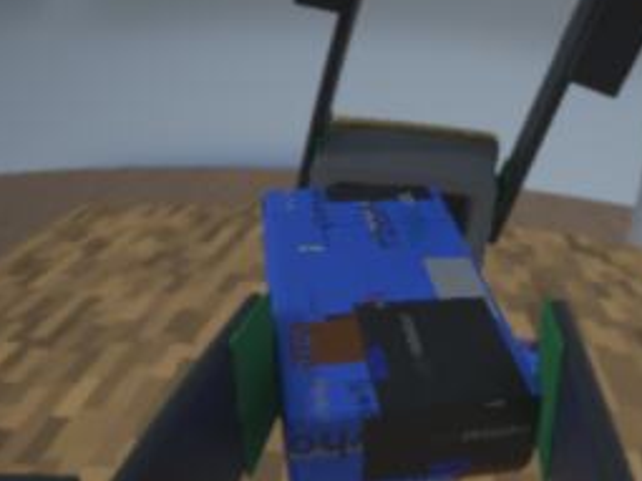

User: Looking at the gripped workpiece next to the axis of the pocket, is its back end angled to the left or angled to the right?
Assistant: Right

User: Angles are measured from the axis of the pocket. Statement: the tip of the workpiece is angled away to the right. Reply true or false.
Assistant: false

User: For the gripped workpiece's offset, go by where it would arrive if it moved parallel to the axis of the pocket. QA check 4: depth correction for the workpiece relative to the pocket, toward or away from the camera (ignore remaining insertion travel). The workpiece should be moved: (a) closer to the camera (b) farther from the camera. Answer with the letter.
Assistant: b

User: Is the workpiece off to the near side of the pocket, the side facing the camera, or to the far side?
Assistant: near

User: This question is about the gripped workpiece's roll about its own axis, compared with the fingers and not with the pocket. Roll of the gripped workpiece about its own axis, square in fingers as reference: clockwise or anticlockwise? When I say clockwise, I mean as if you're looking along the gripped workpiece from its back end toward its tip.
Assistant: Clockwise
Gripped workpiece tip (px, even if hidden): [349, 218]
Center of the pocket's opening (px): [399, 220]
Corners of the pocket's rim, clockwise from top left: [329, 184], [475, 200], [465, 255], [327, 241]
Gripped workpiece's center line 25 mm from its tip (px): [366, 278]
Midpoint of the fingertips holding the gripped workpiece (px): [405, 354]
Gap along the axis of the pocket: 39.1 mm
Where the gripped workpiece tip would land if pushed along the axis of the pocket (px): [371, 151]
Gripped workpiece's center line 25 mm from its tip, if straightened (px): [331, 280]
